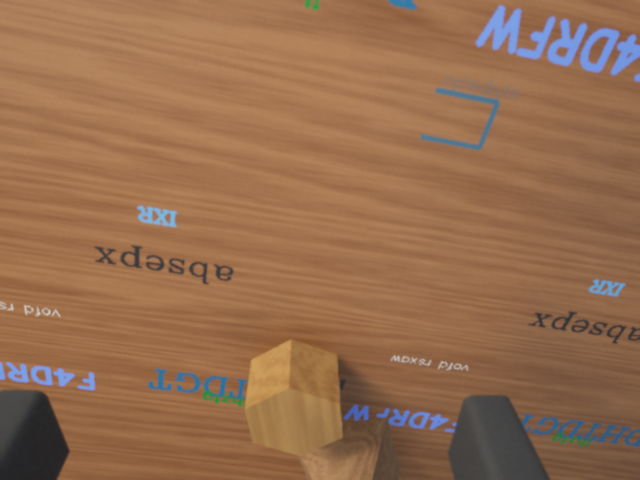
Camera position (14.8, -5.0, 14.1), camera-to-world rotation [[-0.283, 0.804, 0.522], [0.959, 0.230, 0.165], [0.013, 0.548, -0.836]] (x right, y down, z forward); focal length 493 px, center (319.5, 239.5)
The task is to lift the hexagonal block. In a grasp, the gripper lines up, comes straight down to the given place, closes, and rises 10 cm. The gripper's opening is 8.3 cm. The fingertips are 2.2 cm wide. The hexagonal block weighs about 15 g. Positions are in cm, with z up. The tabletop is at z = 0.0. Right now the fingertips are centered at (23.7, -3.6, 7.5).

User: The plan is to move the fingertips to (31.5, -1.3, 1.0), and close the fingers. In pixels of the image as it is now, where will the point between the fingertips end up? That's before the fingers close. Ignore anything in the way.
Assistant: (288, 413)

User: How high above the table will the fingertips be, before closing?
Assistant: 1.0 cm

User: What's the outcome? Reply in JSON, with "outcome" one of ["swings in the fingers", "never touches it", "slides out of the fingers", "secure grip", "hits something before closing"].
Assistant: {"outcome": "secure grip"}
